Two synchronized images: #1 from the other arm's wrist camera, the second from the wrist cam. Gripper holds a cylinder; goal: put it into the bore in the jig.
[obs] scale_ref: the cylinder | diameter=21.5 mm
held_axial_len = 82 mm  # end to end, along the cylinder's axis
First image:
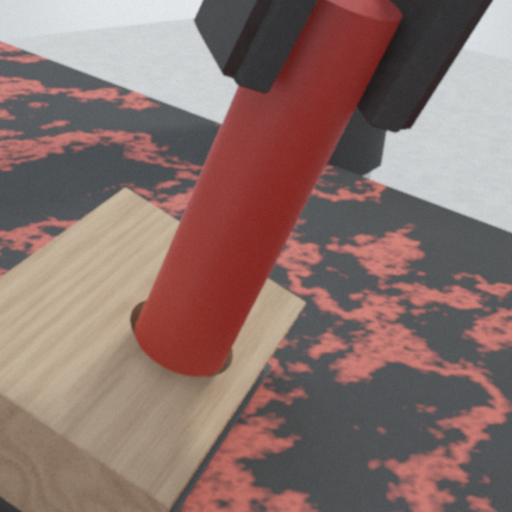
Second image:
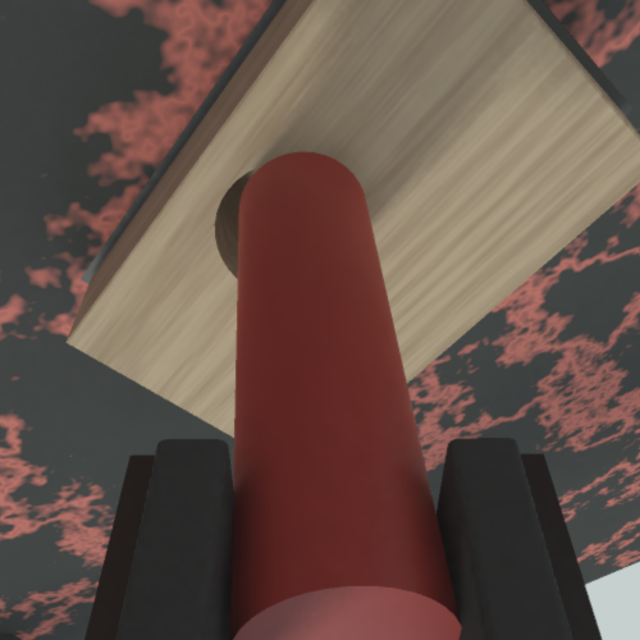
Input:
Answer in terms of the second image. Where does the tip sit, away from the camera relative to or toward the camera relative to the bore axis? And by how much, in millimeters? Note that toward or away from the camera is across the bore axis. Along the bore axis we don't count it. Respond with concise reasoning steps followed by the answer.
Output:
The second image: tip at [303, 215], bore at [289, 236]
The first image: tip at [180, 343], bore at [182, 336]
Let g be the gap along the axis, d the offset away from the second image's camera, and s the offset to the right in the second image
s ≈ 2.2 mm
In the second image it looks -3.5 mm out along the axis: 0.47 g + 0.88 d - 0.02 s = -3.5
In the first image it looks -1.6 mm out along the axis: 0.83 g + 0.48 d - 0.28 s = -1.6
Solving: g = 1.6 mm, d = -4.8 mm
Answer: toward, 4.8 mm
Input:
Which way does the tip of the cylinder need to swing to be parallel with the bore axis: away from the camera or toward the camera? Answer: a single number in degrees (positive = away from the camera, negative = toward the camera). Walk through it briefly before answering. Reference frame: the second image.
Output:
If it were straight, the cylinder would be seen about 26° from end-on
It's seen about 28° from end-on
Its tail end leans 28 - 26 = 2° away from the camera, so its tip points toward the camera
Answer: 2
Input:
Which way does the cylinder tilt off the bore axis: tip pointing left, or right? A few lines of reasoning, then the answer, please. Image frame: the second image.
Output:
Tip at [303, 215]
50 mm back along its center line: [323, 416]
If it were straight, that would be at [300, 409]
The difference has a component of 23.9 px right
At about 8.26 px/mm, that's 23.9 / 8.26 = 2.9 mm
Its tail end leans asin(2.9 / 50) = 3° that way, so its tip points left
Answer: left
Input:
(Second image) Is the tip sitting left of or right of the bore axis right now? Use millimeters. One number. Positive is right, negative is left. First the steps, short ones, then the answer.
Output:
Tip at [303, 215], bore at [289, 236]
Gap along the axis ≈ 1.5 mm
Pushed straight in, it lands at [303, 211]
Its miss has a component of 13.1 px right
Scale that way ≈ 5.85 px/mm
Offset = 13.1 / 5.85 = 2.2 mm
Answer: 2.2
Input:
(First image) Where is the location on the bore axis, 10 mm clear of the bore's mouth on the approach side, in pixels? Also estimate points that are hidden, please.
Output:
[200, 303]
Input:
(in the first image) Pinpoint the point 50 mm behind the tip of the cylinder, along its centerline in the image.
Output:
[270, 151]
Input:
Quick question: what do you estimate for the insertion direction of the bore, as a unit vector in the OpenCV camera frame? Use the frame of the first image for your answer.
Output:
[-0.40, 0.72, 0.57]
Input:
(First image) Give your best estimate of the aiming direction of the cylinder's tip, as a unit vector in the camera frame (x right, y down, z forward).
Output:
[-0.34, 0.74, 0.58]
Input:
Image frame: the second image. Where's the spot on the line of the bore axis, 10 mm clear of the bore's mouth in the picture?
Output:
[288, 265]
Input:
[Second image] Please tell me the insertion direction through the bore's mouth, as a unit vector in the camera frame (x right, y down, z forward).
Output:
[-0.02, -0.71, 0.71]
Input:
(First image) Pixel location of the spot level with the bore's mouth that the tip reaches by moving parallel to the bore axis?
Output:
[177, 348]
